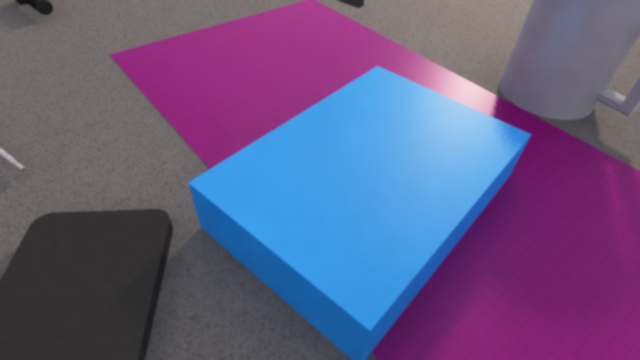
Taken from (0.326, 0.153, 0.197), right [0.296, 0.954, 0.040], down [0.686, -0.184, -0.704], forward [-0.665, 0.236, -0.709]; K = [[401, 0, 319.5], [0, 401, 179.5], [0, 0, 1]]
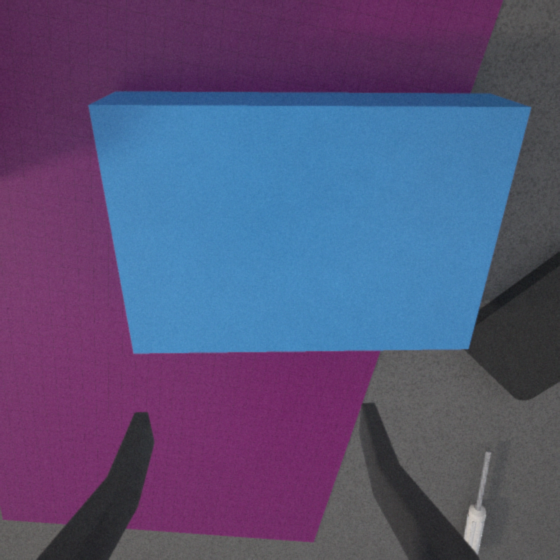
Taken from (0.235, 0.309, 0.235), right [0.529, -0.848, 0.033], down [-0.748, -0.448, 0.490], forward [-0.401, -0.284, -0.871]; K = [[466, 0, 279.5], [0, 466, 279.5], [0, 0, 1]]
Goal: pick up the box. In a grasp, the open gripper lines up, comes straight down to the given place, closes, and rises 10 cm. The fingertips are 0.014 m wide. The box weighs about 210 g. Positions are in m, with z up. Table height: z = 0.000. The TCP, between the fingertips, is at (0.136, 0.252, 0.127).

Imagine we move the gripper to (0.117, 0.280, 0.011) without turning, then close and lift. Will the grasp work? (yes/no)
no
